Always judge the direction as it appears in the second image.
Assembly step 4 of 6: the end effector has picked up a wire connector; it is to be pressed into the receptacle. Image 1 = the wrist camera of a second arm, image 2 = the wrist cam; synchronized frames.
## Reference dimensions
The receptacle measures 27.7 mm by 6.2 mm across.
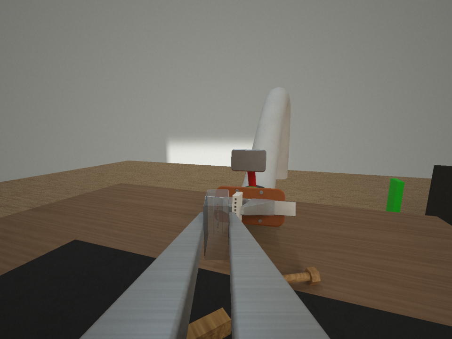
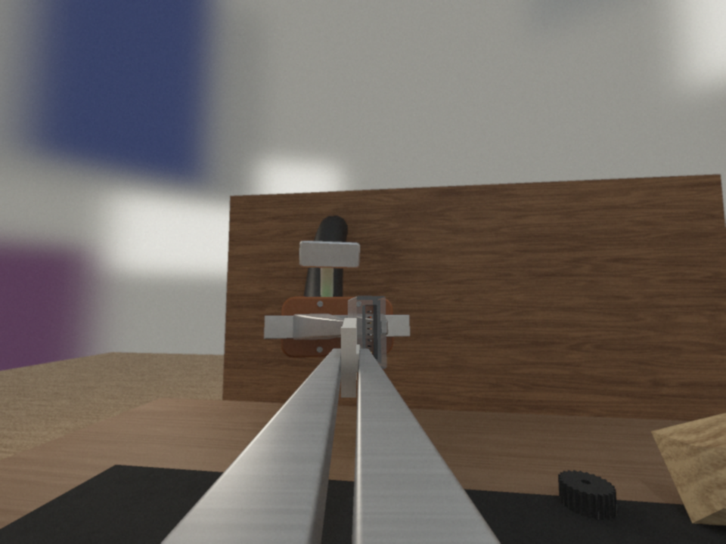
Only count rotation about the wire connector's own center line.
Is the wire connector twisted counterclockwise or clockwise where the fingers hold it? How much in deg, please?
0 deg

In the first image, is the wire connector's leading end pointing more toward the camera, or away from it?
Toward
